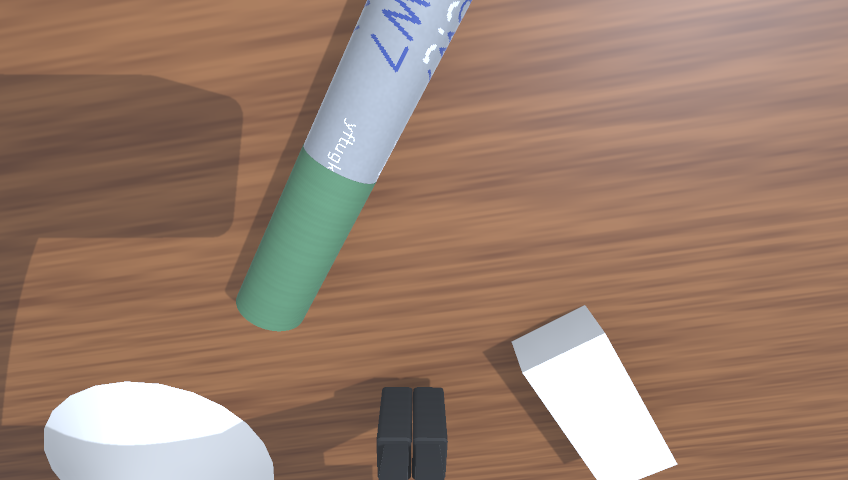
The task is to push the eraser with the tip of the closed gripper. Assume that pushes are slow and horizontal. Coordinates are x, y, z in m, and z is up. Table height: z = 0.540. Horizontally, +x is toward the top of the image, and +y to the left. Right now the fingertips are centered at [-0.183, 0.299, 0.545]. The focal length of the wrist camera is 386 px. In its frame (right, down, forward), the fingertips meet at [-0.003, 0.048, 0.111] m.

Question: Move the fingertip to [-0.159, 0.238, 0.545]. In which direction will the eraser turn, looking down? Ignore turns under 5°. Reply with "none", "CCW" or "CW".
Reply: CW

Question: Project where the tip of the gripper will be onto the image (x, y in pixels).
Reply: [641, 335]

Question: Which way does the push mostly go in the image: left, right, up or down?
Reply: right

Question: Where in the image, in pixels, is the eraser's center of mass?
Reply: [595, 404]

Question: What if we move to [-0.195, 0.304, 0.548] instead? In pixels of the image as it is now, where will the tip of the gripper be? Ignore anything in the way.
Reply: [397, 443]
